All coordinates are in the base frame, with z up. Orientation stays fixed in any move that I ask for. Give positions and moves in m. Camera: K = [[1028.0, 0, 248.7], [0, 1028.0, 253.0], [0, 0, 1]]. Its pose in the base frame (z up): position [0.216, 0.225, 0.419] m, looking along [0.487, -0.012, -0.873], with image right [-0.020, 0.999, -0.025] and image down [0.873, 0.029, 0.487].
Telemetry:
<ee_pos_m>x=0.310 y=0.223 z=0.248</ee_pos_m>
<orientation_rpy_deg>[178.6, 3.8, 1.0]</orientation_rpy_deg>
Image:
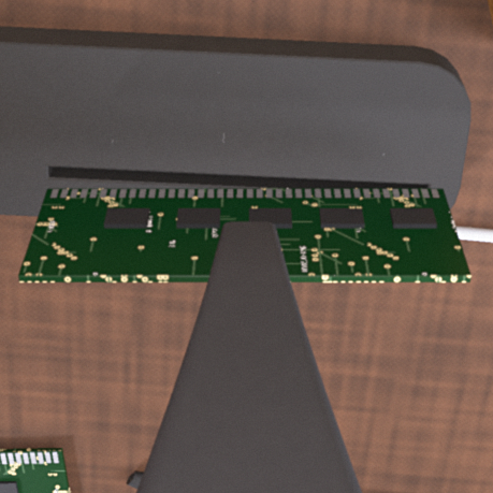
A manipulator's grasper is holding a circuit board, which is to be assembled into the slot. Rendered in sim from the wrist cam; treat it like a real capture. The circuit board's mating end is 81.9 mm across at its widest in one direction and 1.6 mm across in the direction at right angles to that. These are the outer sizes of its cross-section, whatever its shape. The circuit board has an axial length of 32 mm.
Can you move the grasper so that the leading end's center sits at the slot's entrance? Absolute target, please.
x=0.313 y=0.221 z=0.237
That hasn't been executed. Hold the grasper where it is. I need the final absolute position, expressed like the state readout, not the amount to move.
x=0.310 y=0.223 z=0.248
